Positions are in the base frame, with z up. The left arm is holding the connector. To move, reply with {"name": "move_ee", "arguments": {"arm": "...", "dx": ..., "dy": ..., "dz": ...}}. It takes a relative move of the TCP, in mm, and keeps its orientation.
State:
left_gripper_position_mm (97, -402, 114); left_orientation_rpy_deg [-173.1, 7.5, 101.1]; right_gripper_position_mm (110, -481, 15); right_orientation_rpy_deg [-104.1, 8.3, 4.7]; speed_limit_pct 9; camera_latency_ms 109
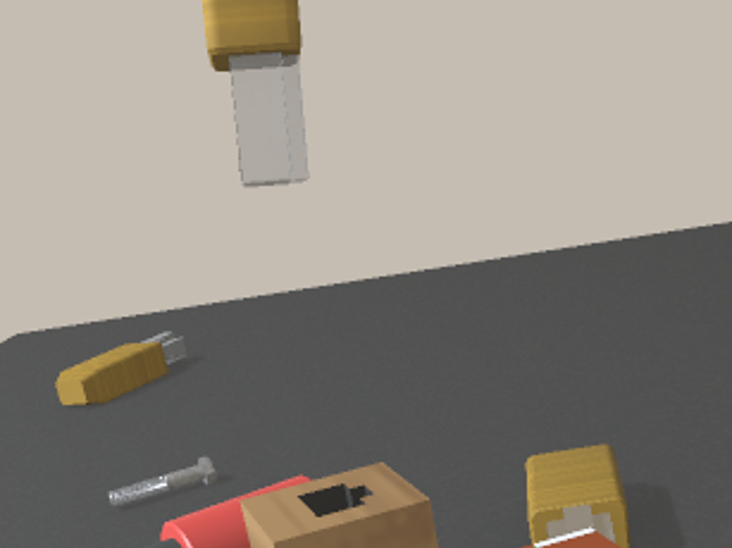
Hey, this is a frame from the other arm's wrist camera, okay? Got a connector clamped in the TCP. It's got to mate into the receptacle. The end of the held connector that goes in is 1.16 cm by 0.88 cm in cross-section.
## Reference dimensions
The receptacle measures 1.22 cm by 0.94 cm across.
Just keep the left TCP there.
{"name": "move_ee", "arguments": {"arm": "left", "dx": 0, "dy": 0, "dz": 0}}

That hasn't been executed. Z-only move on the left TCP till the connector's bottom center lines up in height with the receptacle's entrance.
{"name": "move_ee", "arguments": {"arm": "left", "dx": 0, "dy": 0, "dz": -43}}
